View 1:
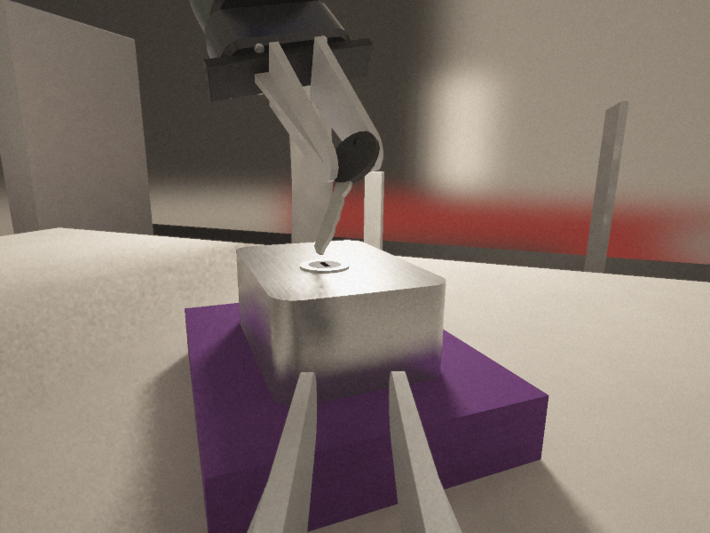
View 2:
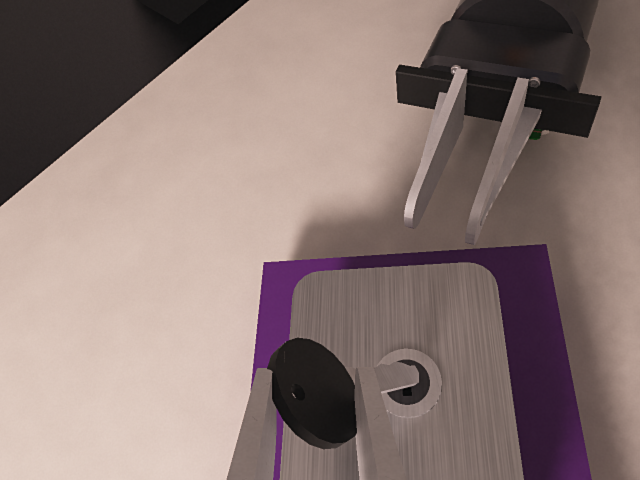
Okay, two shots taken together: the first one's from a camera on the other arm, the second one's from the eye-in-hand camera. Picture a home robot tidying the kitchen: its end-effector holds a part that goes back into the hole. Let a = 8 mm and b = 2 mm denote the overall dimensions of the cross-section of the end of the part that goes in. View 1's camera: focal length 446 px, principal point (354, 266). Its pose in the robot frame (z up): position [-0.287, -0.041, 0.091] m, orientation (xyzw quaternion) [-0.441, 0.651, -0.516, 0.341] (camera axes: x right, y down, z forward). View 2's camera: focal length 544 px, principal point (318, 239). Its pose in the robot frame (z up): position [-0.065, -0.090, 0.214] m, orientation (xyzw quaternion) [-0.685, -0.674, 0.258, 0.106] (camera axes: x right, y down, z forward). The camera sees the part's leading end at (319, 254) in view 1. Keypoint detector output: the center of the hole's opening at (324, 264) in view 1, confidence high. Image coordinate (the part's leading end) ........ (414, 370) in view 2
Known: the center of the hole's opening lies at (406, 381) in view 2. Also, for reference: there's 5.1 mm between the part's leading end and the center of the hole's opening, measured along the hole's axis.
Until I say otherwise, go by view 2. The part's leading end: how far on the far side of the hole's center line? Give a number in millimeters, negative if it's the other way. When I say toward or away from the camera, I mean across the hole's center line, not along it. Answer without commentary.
1.3
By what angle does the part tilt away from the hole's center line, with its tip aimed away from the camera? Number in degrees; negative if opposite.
16
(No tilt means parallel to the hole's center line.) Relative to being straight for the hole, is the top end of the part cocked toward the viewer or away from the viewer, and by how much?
Toward the viewer, 16°
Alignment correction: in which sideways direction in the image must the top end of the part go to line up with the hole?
Right
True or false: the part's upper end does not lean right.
true
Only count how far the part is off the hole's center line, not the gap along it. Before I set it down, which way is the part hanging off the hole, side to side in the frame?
Right
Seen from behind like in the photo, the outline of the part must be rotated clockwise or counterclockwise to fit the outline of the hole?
clockwise
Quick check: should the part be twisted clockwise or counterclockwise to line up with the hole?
clockwise
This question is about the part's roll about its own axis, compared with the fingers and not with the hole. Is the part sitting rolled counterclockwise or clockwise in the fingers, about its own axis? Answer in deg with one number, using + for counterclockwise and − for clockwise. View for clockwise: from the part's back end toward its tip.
32
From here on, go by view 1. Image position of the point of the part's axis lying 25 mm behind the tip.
(338, 201)
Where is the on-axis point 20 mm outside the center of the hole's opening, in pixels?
(324, 217)
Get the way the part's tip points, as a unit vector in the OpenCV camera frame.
[-0.30, 0.92, -0.27]
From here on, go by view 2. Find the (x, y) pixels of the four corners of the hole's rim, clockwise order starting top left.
(401, 367), (410, 367), (411, 396), (402, 396)
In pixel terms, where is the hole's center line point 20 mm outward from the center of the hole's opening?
(401, 362)
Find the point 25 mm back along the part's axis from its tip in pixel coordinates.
(368, 380)
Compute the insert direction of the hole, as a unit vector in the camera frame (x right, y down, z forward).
[0.21, 0.49, 0.84]
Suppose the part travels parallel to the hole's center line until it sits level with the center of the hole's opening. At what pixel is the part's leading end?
(415, 375)
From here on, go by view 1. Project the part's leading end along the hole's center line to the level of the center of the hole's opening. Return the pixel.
(319, 265)
